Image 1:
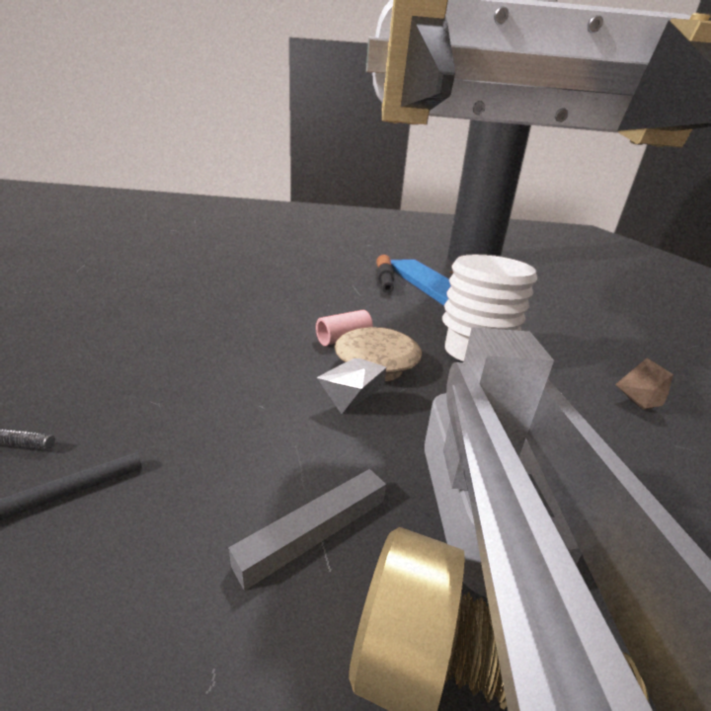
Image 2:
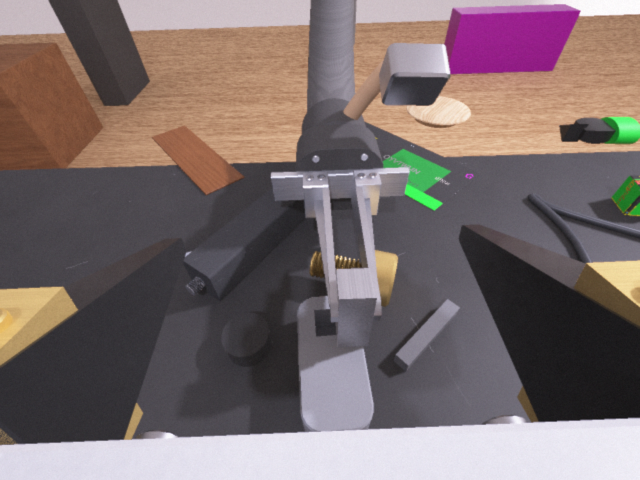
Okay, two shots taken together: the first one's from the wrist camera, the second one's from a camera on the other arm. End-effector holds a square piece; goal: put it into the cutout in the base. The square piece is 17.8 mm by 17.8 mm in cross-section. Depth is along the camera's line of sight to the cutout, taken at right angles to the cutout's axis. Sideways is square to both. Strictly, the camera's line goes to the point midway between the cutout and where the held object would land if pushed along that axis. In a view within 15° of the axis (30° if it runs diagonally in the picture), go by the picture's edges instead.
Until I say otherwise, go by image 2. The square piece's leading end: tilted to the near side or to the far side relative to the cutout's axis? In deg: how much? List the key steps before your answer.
Leading end at (351, 332)
30 mm back along its center line: (353, 305)
If it were straight, that would be at (353, 305)
The difference has a component of 0.8 px to the far side
At about 1.64 px/mm, that's 0.8 / 1.64 = 0.5 mm
Its rear end leans asin(0.5 / 30) = 1° that way, so its leading end points to the near side
=> near side, 1°
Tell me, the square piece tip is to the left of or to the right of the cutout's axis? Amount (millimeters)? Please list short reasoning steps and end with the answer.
Leading end at (351, 332), cutout at (329, 321)
Gap along the axis ≈ 1.0 mm
Pushed straight in, it lands at (351, 333)
Its miss has a component of 22.0 px right
Scale that way ≈ 1.64 px/mm
Offset = 22.0 / 1.64 = 13.4 mm
=> right, 13.4 mm
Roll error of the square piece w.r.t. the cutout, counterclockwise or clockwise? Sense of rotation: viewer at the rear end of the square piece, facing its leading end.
clockwise
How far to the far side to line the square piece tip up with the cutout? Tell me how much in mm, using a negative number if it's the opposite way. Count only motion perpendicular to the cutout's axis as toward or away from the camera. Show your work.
Image 2: leading end at (351, 332), cutout at (329, 321)
Image 1: leading end at (472, 470), cutout at (515, 493)
Let g be the gap along the axis, d the offset away from image 2's camera, and s the offset to the right in image 2
s ≈ 13.4 mm
In image 2 it looks -6.1 mm out along the axis: 0.48 g + 0.88 d - 0.06 s = -6.1
In image 1 it looks 1.0 mm out along the axis: 0.75 g - 0.6 d - 0.28 s = 1.0
Solving: g = 1.1 mm, d = -6.6 mm
=> 6.6
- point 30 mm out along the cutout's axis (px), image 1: (542, 420)
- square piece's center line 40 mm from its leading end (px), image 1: (501, 372)
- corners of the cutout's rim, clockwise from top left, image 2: (314, 310), (342, 307), (345, 334), (316, 336)
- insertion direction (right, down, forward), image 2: [0.03, 0.68, 0.73]
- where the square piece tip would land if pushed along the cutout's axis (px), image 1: (472, 472)
